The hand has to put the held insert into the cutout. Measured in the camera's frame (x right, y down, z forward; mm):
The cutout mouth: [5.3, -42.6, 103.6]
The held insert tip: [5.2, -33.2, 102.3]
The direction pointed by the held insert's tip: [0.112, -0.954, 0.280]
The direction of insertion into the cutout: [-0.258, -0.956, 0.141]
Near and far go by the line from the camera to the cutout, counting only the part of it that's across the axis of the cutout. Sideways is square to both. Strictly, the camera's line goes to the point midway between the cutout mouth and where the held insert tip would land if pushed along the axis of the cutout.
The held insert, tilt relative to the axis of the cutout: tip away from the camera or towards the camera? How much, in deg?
12 degrees away
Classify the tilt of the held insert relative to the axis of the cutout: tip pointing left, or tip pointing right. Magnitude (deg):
19 degrees right
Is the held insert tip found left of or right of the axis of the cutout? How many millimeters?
2.5 mm left
